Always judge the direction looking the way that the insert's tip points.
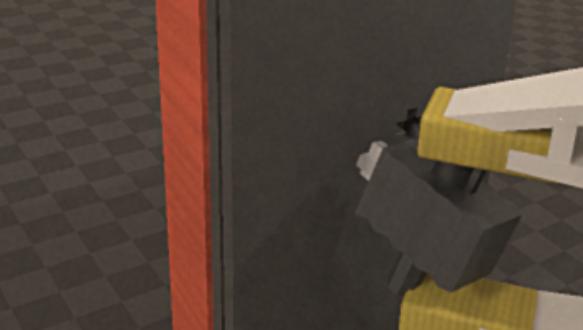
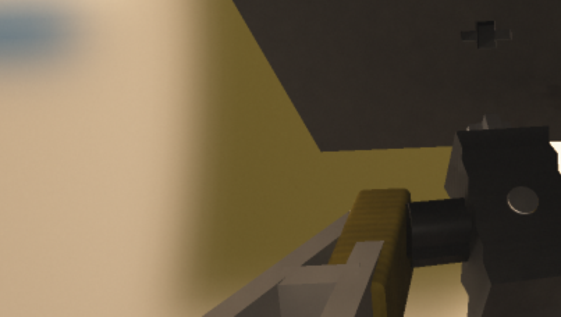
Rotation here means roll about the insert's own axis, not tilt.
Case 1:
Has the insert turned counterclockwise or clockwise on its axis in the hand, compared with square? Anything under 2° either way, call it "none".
clockwise

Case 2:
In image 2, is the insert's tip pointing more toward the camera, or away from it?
away
